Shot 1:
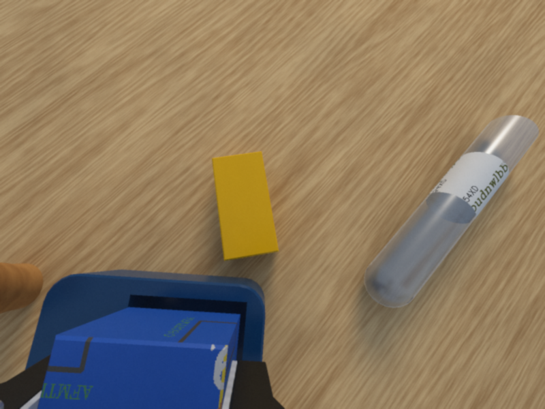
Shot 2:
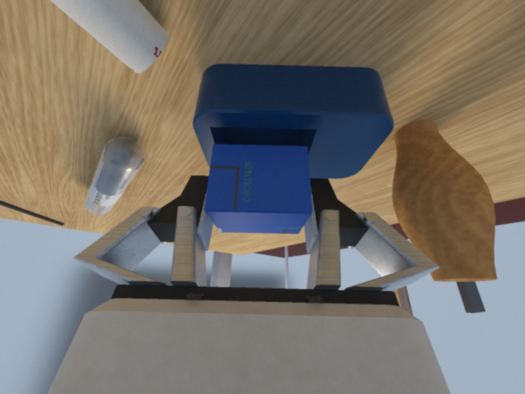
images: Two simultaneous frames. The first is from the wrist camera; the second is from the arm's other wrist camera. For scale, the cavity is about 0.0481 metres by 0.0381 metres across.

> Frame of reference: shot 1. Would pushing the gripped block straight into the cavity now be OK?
Yes. It's lined up and straight, so push it straight in.
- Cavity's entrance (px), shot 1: (181, 349)
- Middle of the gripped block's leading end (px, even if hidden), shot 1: (178, 357)
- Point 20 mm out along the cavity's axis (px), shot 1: (159, 376)
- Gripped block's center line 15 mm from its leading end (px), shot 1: (160, 378)
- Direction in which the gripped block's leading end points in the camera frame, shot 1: [-0.04, 0.22, 0.97]
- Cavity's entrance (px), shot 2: (262, 153)
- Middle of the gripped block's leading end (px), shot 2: (260, 163)
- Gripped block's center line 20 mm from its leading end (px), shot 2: (259, 199)
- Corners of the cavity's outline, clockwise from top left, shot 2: (209, 126), (317, 129), (302, 173), (222, 171)
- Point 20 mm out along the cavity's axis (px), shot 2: (261, 187)
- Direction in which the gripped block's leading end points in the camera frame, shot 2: [0.02, -0.91, 0.41]
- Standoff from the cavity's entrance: 6.5 mm
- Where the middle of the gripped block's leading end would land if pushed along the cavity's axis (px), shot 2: (260, 153)
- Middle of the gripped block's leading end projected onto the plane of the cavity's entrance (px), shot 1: (184, 350)
